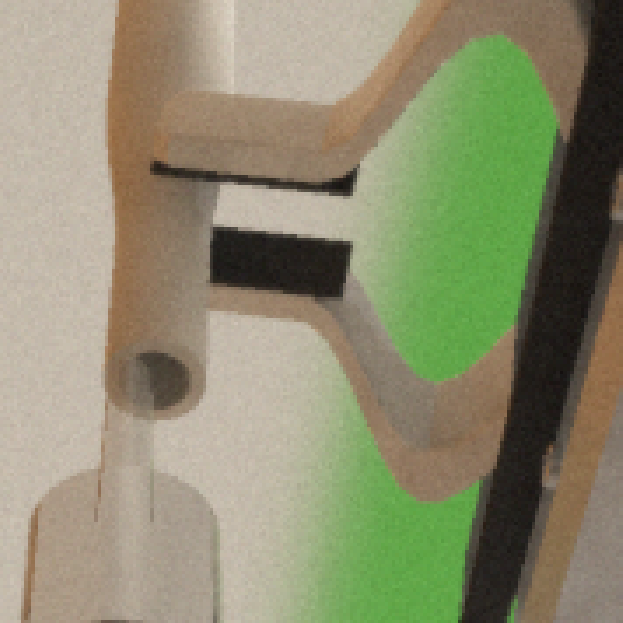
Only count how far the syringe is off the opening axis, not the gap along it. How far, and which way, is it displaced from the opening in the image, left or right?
2.5 mm left

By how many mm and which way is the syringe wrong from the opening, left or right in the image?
2.5 mm left

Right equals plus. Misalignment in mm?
-2.5 mm

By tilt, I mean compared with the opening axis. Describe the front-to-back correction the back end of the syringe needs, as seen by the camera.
Leaning away from the camera

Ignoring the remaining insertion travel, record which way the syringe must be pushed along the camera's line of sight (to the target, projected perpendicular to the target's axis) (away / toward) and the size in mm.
Away, 2.4 mm

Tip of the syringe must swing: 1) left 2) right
2

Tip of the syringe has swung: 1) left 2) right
1
